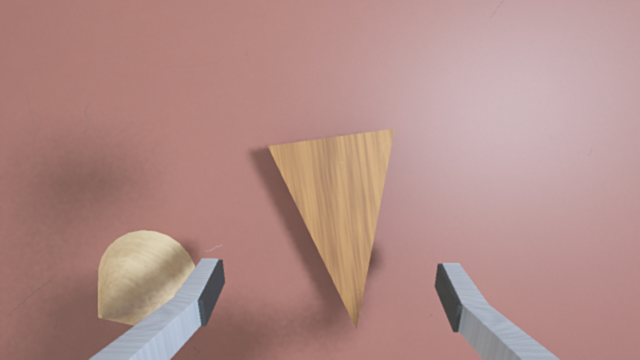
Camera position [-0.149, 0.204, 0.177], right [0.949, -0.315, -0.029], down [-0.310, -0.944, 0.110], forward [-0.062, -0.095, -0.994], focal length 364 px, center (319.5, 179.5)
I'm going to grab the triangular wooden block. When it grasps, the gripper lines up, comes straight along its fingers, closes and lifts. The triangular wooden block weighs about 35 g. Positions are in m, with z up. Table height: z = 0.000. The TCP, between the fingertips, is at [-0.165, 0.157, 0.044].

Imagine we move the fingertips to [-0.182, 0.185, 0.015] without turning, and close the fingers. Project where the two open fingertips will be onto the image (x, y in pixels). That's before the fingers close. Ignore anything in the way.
[187, 202] and [362, 205]

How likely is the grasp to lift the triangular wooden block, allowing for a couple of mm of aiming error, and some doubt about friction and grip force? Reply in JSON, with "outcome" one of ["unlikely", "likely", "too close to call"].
{"outcome": "unlikely"}

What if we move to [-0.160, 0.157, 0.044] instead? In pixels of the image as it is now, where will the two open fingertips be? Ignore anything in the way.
[236, 267] and [448, 271]

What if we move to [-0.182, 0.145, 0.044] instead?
[193, 311] and [401, 316]

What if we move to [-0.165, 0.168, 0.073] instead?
[183, 271] and [453, 276]

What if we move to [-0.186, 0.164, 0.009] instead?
[200, 244] and [368, 246]
